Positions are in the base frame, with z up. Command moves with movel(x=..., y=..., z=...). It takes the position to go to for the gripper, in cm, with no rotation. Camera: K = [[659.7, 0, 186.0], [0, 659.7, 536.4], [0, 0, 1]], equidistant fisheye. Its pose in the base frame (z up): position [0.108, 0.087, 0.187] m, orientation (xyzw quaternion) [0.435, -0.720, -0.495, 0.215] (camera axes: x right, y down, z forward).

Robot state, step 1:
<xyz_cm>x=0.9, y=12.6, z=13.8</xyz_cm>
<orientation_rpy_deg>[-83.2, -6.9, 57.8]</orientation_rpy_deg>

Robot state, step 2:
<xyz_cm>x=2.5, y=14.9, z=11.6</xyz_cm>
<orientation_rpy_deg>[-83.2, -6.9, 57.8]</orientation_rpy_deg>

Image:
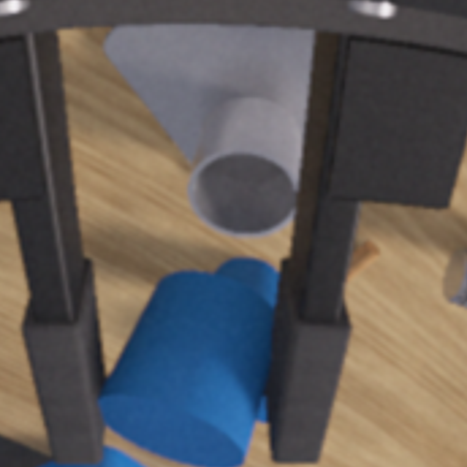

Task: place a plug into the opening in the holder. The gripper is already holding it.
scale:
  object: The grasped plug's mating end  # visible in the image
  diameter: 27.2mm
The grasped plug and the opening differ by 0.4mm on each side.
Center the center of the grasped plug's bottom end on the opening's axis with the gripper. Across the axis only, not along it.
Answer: movel(x=1.1, y=15.5, z=11.6)

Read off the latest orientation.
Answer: [-83.2, -6.9, 57.8]

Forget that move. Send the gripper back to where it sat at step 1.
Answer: movel(x=0.9, y=12.6, z=13.8)
